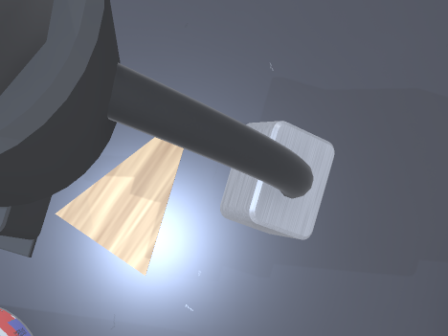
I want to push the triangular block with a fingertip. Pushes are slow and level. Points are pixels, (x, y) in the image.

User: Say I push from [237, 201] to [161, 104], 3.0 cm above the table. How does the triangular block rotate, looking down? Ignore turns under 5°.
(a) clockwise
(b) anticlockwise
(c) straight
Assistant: b
